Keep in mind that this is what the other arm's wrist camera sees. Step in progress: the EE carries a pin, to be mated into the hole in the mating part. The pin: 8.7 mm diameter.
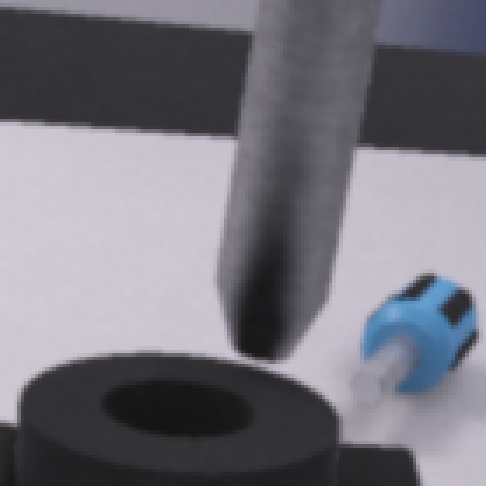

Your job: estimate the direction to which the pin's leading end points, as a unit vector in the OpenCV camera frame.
[-0.10, 0.94, 0.33]

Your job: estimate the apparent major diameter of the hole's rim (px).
156

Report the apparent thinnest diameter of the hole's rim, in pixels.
57

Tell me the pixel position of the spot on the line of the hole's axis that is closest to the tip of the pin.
(179, 395)

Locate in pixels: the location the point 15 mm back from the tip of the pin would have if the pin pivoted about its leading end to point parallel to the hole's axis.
(274, 158)

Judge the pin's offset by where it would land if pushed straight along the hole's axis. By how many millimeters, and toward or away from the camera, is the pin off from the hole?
11 mm away from the camera.

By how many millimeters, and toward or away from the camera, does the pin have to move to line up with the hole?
11 mm toward the camera.

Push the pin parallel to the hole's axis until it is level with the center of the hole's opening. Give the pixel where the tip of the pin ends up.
(260, 359)

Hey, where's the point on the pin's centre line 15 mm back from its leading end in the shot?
(292, 166)

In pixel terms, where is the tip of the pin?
(260, 348)

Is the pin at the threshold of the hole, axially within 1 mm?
Yes

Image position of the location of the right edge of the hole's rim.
(256, 414)

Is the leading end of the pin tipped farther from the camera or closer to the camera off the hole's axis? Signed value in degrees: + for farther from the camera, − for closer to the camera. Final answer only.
6

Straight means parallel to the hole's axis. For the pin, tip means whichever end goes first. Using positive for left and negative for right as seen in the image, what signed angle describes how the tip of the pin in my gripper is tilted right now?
5°

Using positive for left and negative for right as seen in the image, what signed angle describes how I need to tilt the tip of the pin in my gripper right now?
-5°

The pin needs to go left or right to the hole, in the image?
Left

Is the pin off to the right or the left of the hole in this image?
The right
